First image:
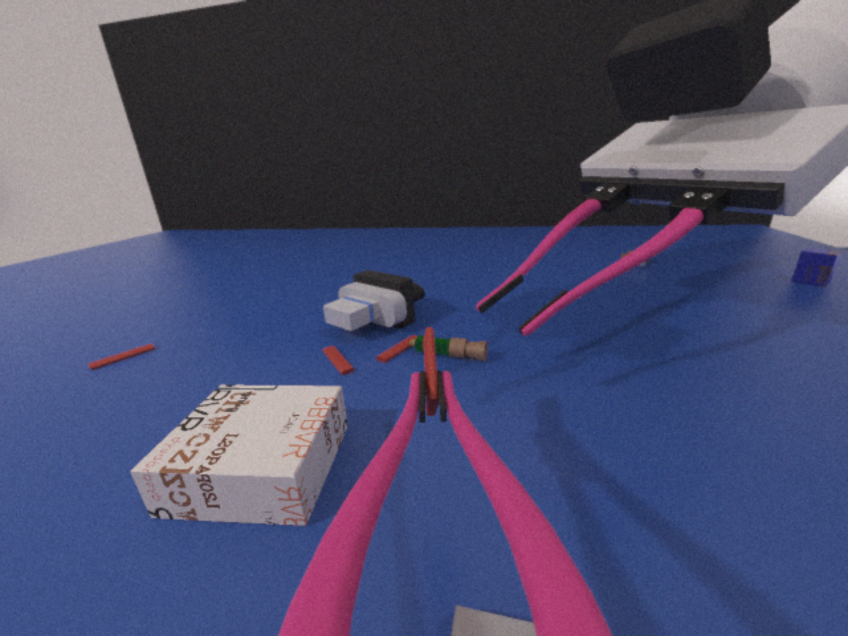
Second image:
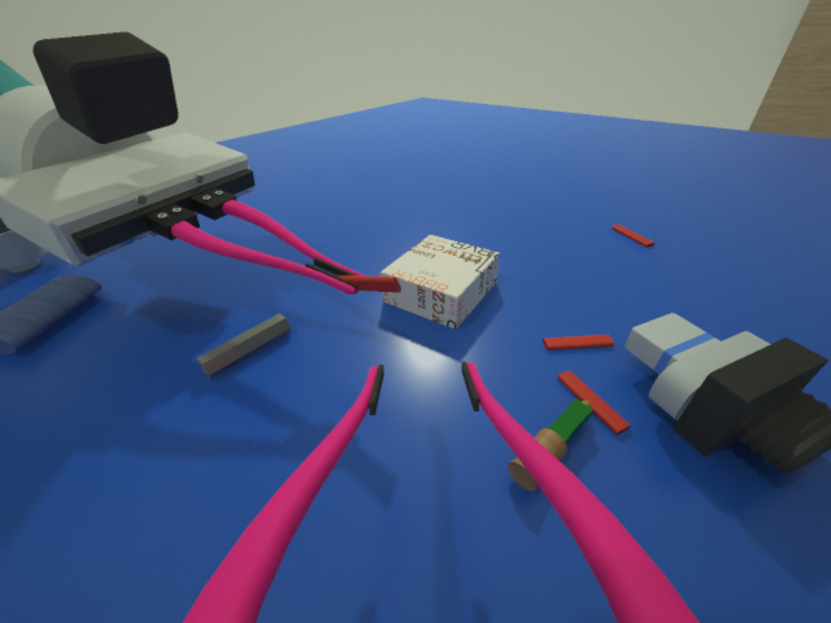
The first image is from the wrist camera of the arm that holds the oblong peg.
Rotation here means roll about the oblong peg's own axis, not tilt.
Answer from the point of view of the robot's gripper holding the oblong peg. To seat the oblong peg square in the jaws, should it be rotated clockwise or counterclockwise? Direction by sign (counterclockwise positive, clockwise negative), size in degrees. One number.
13

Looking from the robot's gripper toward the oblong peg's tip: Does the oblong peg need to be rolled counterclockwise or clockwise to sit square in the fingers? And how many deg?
13° counterclockwise
